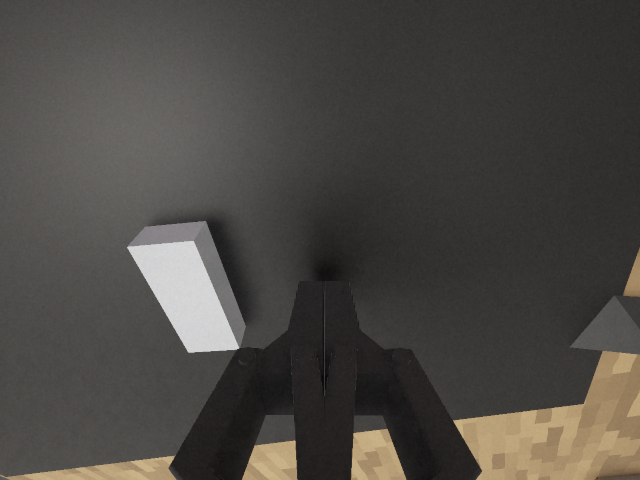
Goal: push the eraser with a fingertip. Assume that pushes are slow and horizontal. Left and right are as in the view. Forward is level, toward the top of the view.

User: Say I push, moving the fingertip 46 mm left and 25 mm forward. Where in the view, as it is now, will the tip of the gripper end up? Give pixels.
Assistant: (182, 248)

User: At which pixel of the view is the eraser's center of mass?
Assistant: (196, 293)

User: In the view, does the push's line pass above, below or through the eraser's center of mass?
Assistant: Above it

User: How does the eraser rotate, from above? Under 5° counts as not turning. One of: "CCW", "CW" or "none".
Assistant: CCW
